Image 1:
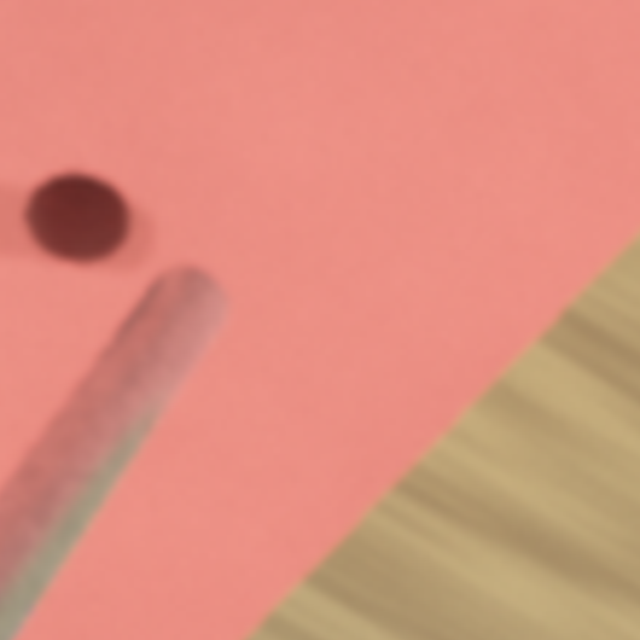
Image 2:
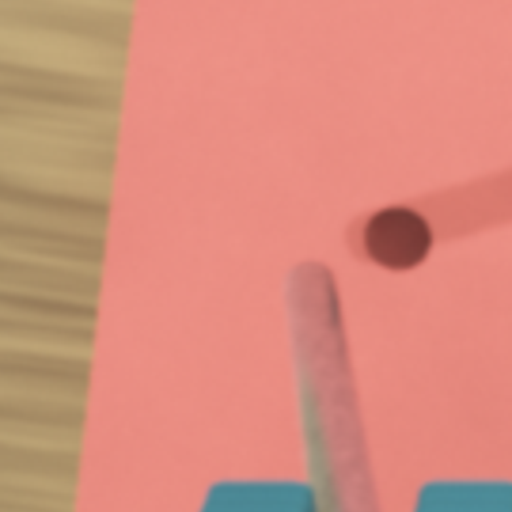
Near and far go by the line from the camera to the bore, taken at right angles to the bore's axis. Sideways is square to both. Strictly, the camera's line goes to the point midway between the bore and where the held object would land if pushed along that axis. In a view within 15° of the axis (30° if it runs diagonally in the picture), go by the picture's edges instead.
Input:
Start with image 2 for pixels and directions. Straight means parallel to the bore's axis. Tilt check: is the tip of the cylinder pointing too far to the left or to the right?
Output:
left
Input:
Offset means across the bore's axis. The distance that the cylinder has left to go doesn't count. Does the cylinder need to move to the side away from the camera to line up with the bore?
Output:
No
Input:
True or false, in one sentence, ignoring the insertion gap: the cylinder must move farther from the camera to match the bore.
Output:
False, it must not move farther from the camera.
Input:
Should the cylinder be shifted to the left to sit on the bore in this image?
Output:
No
